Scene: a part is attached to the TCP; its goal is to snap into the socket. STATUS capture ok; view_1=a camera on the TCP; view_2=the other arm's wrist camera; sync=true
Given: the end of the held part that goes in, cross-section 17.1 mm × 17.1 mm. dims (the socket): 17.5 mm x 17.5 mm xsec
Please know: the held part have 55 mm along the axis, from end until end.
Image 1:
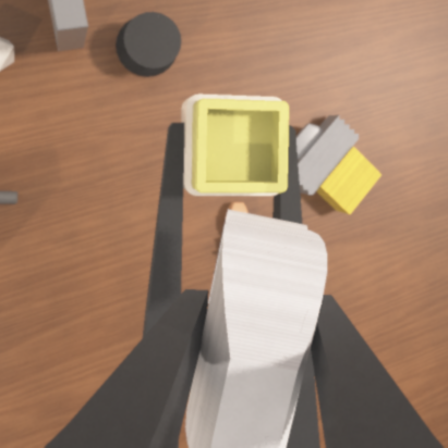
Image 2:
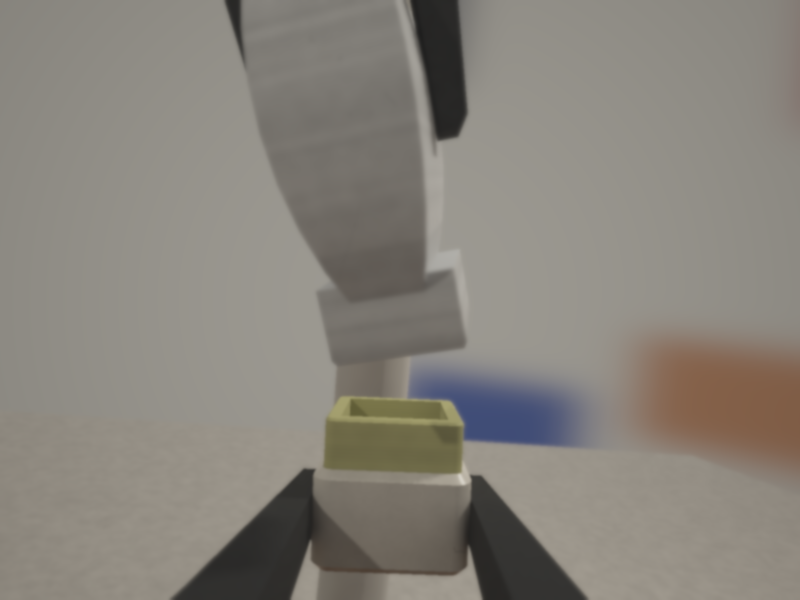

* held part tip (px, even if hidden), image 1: (259, 253)
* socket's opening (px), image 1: (243, 146)
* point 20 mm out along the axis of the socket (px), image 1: (261, 148)
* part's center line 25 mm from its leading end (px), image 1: (256, 308)
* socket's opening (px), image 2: (395, 408)
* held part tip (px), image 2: (408, 338)
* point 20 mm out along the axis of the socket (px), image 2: (399, 296)
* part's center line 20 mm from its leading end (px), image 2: (379, 194)
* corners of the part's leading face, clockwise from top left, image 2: (363, 331), (468, 315), (464, 348), (337, 366)
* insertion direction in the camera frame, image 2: [-0.04, 1.00, -0.01]
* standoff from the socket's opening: 0.014 m
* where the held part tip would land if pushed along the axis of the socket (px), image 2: (404, 438)
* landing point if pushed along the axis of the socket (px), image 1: (246, 242)
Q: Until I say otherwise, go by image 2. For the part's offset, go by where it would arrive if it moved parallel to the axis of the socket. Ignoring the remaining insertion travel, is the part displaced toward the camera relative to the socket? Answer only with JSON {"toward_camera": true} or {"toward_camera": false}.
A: {"toward_camera": true}
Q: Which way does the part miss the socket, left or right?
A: right
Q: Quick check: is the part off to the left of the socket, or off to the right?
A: It's off to the right.
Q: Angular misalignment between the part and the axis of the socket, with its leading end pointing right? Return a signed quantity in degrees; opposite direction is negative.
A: 13
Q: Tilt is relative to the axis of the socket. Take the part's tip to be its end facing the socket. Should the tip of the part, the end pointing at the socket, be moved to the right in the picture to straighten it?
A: No
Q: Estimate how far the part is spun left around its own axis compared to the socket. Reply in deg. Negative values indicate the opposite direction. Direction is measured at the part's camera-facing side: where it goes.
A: 9
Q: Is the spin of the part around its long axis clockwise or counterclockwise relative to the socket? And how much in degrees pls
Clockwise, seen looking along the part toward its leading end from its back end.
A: clockwise, 9 degrees
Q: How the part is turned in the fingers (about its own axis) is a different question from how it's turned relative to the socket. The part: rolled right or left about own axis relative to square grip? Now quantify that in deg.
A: left, 9 degrees
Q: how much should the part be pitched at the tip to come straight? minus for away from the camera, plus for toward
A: +12°
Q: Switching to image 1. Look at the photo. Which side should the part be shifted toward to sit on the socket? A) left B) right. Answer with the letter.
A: A
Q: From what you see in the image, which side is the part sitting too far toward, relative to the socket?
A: The right
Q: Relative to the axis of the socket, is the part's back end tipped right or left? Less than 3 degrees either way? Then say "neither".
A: left
